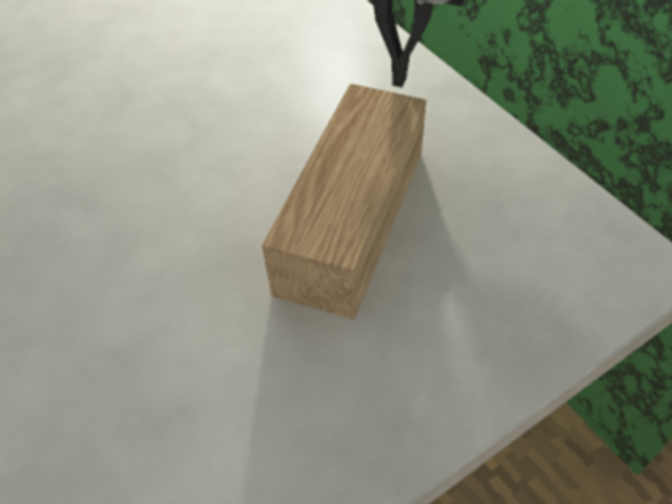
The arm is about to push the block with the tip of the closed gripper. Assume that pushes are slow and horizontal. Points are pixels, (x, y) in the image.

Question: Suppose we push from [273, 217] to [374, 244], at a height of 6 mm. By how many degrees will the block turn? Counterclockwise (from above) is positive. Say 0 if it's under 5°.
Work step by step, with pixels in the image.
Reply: In the image, it goes mostly right.
The center of mass is at [352, 194]. Projected to the push's height, it's at [352, 214].
The push's line passes below the center of mass.
Pushing right, below the center of mass, turns it counterclockwise.
Answer: 40
